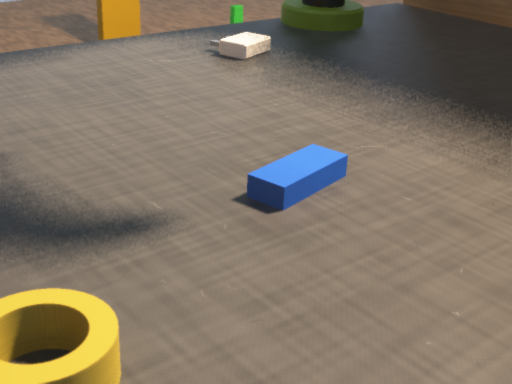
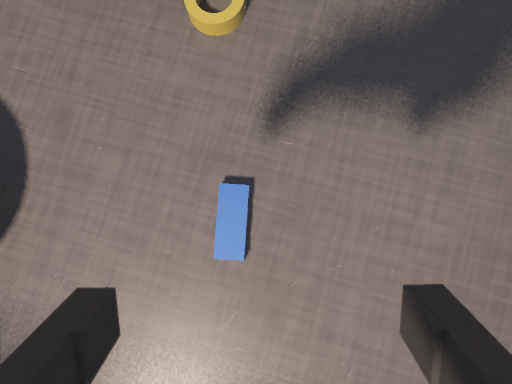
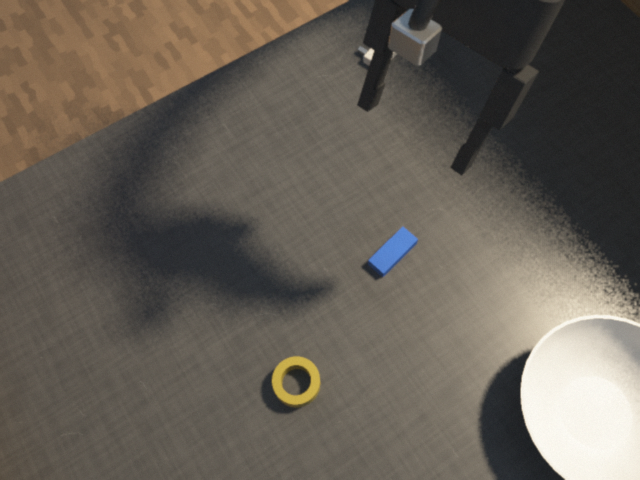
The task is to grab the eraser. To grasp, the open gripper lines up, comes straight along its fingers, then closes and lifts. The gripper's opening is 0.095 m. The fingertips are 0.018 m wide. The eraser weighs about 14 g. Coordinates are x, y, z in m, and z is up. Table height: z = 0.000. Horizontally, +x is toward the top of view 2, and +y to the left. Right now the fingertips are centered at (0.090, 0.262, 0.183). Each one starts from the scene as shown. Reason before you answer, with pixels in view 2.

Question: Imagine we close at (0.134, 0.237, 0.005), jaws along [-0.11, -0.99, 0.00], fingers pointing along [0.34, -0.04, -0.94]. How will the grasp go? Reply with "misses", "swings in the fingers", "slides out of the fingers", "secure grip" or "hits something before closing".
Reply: Open fingertips: (234, 207) and (353, 220)
Their height above the table: 0.005 m
Way in: a finger hits the eraser at (229, 221).
Answer: hits something before closing

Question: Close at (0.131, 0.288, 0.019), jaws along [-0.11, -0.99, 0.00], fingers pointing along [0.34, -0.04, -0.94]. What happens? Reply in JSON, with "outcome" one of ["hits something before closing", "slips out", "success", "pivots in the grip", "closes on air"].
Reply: Open fingertips: (166, 210) and (290, 223)
Their height above the table: 0.019 m
Way in: clear.
Between the pads: nothing. They close 0.003 m short of it.
Answer: {"outcome": "closes on air"}

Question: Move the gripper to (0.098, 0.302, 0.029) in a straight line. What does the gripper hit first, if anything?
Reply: Path of the gripper's tip: (258, 310) to (207, 261)
Height above the table: 0.183 m to 0.029 m
Nothing is in the way.
Answer: Nothing

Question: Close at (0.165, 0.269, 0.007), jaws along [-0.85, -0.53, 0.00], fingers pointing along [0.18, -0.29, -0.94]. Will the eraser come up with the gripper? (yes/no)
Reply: Open fingertips: (222, 127) and (284, 226)
Their height above the table: 0.007 m
Way in: clear.
The fingers overlap it by 0.009 m from their tips.
They only catch its edge, so the first finger pushes it aside.
Answer: no

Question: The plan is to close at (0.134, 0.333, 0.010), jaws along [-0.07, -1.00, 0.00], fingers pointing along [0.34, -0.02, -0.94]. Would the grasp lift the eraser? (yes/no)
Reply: Open fingertips: (112, 210) and (232, 218)
Their height above the table: 0.010 m
Way in: a finger hits the eraser at (233, 231).
Answer: no

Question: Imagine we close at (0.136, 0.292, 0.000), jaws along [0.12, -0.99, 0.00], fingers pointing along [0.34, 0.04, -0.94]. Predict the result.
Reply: Open fingertips: (167, 219) and (283, 205)
Their height above the table: 0.000 m
Way in: a finger hits the table at (165, 230).
Answer: A finger hits the table on the way in.
